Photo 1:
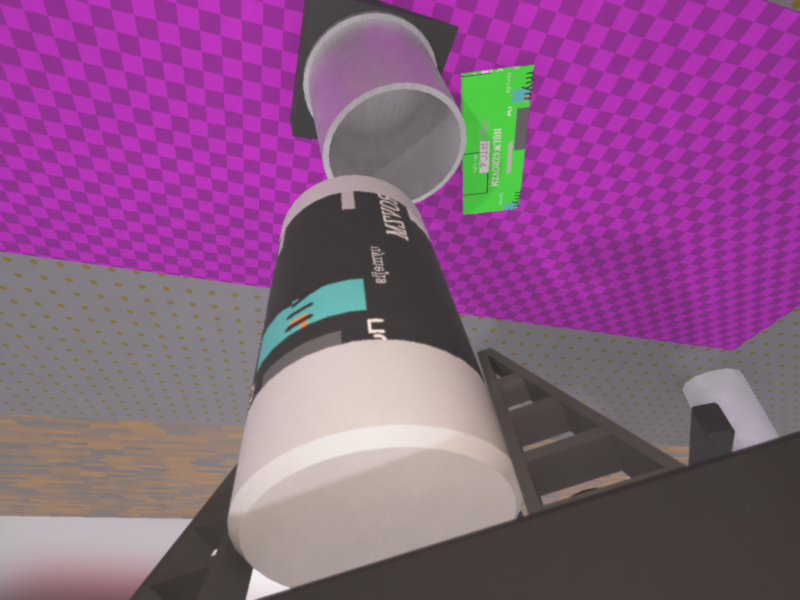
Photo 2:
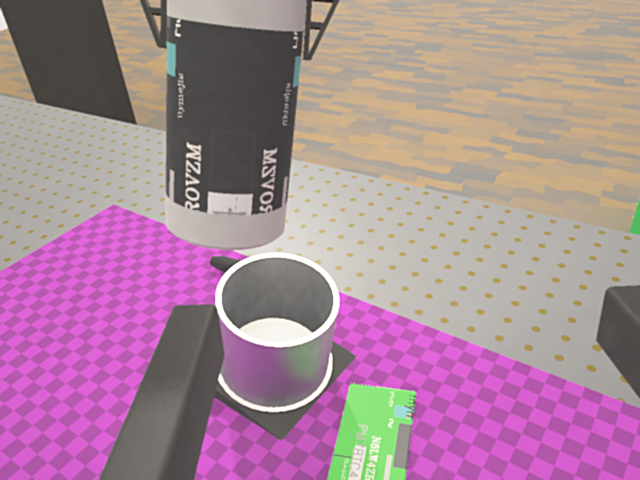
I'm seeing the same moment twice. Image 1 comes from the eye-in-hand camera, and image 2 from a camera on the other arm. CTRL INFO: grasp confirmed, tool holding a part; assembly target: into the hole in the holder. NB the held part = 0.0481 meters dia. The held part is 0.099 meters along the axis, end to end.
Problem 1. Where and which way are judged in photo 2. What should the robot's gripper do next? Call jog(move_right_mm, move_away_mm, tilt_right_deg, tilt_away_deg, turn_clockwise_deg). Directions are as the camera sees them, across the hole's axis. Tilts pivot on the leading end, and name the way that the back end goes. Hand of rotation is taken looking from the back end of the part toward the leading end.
jog(22.7, -4.8, -3, -19, 0)

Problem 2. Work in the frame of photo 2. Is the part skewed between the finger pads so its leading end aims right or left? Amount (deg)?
Left, 2°
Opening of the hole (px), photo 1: (396, 154)
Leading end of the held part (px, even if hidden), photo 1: (354, 242)
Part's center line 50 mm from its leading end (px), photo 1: (363, 337)
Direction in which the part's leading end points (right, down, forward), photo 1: [-0.13, -0.58, 0.81]
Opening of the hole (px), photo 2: (278, 296)
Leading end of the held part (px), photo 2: (226, 227)
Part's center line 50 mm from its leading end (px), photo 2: (232, 105)
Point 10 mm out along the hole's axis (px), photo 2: (278, 281)
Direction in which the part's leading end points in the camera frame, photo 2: [-0.11, 0.91, 0.39]
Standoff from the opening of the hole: 0.0368 m
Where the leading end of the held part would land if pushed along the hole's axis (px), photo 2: (227, 288)
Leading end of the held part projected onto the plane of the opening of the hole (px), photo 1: (338, 173)

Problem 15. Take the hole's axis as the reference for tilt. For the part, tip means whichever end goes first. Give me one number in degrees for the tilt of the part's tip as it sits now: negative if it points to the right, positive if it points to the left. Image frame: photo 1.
-2°

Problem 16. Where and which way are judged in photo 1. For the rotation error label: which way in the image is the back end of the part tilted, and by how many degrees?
Left, 2°
